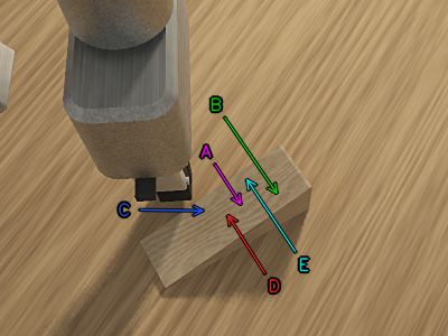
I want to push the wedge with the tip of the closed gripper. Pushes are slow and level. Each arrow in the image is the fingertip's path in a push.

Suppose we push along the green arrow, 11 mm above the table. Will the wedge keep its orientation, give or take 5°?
No

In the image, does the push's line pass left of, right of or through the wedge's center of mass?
Right of it

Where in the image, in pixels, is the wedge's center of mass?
(244, 208)

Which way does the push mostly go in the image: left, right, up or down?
down

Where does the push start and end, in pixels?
From (224, 117) to (276, 193)
